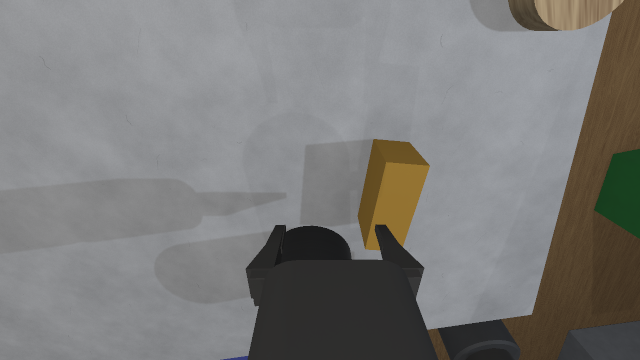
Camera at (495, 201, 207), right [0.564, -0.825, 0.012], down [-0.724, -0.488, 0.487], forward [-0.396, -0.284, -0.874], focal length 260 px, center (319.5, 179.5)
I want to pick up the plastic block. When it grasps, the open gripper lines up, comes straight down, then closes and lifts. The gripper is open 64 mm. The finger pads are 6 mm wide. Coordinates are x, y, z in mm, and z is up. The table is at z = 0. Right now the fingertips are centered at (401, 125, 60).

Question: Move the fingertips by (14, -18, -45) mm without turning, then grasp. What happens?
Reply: A finger hits the plastic block on the way in.

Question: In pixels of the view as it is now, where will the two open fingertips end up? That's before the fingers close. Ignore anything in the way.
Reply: (317, 192) and (391, 192)

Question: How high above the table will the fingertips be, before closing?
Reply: 15 mm

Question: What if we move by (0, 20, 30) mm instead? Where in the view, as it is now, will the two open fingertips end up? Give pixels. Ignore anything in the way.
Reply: (252, 245) and (359, 245)

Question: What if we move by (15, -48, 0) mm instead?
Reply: (351, 242) and (436, 242)
